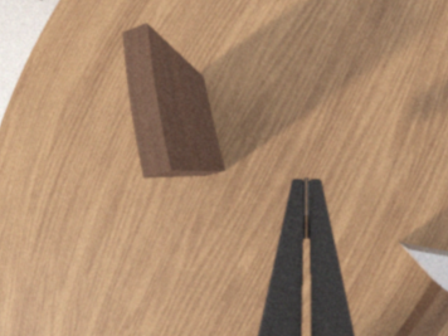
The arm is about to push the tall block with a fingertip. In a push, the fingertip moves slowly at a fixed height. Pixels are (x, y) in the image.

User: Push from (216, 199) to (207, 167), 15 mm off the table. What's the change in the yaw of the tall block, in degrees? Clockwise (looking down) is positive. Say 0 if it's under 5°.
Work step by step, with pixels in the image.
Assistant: In the image, it goes mostly up.
The center of mass is at (180, 113). Projected to the push's height, it's at (197, 121).
The push's line passes through the center of mass.
Pushing up, through the center of mass, slides it with almost no turn.
Answer: 0
